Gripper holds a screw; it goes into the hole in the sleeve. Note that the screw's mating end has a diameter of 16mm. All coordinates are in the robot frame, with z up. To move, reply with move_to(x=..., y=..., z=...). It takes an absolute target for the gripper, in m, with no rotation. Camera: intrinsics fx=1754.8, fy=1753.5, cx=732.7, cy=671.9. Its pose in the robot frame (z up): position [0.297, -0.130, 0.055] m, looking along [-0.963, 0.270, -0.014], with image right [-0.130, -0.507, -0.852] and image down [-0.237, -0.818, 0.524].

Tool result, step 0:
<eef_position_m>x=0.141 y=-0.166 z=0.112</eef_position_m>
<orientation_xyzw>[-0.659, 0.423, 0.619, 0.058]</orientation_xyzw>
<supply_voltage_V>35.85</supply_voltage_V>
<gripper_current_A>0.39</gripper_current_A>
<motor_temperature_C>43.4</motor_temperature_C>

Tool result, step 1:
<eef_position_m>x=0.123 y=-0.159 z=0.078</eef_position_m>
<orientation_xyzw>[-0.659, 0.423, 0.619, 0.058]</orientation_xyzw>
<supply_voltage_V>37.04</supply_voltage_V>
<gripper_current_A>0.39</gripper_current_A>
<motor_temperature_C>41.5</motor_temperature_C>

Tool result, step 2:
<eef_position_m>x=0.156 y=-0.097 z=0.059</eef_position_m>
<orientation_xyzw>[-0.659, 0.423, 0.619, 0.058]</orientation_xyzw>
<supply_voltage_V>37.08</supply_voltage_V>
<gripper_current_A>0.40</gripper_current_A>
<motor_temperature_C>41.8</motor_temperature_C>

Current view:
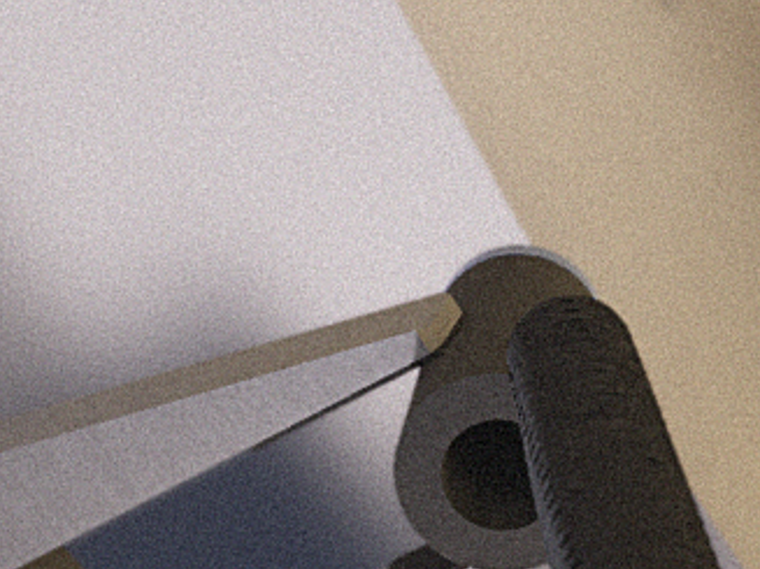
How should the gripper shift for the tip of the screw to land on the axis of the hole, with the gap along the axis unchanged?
move_to(x=0.142, y=-0.106, z=0.080)

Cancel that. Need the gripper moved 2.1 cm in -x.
move_to(x=0.135, y=-0.097, z=0.059)

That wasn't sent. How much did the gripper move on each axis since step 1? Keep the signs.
x=0.033 y=0.062 z=-0.019

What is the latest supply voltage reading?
37.08 V
